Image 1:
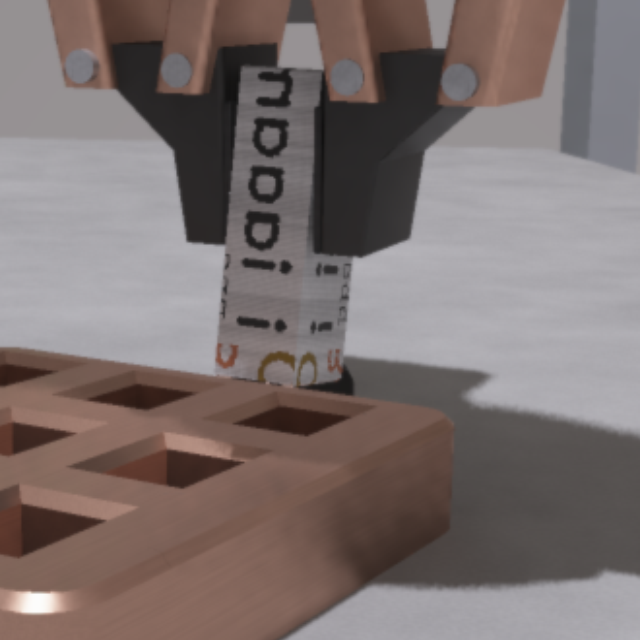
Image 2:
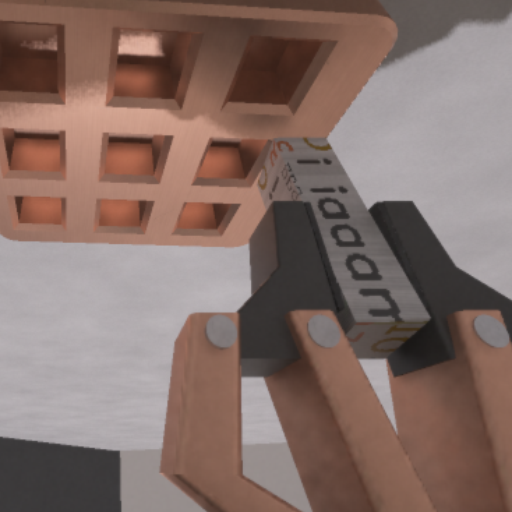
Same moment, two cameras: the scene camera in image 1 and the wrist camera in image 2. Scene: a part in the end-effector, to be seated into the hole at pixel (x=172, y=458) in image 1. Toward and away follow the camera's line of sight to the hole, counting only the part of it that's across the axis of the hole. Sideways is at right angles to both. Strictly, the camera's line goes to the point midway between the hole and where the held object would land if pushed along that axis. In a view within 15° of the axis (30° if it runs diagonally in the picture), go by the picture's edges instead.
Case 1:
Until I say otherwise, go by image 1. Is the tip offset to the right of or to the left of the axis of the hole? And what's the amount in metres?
0.0144 m right

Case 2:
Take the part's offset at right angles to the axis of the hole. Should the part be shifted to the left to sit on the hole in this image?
Yes
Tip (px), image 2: [288, 161]

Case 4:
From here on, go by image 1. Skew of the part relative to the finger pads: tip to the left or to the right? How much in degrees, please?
1° left
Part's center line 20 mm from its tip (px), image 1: [292, 235]
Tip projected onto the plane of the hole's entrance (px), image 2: [278, 131]
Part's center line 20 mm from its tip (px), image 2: [321, 231]

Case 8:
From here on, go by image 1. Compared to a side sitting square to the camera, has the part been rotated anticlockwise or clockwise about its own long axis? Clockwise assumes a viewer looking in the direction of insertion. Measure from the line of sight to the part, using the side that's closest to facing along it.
Clockwise

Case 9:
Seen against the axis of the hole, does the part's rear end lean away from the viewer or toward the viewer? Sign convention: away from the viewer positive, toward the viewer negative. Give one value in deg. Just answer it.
6

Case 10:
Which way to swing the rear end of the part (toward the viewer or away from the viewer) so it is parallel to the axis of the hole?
Toward
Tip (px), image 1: [279, 378]
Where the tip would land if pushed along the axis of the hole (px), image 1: [277, 443]
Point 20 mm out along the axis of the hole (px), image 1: [173, 312]

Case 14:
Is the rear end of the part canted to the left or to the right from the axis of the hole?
Right

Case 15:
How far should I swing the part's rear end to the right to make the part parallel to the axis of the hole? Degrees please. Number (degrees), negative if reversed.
-4
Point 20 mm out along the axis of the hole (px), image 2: [247, 229]
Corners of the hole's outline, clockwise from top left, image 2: [214, 141], [269, 144], [246, 184], [198, 182]

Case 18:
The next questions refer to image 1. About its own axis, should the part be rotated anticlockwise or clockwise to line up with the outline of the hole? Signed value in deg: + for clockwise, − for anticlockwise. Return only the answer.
4

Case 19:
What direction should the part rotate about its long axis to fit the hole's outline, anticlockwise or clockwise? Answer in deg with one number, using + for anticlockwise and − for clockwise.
-4
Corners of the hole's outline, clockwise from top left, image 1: [85, 466], [166, 436], [256, 451], [178, 483]

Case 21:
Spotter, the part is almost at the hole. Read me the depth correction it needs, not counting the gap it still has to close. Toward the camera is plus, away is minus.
+8.4 mm
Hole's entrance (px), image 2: [231, 164]

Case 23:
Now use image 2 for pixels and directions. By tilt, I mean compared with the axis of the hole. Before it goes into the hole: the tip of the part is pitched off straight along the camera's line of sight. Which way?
Away from the lens

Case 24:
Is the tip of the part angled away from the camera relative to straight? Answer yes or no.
yes
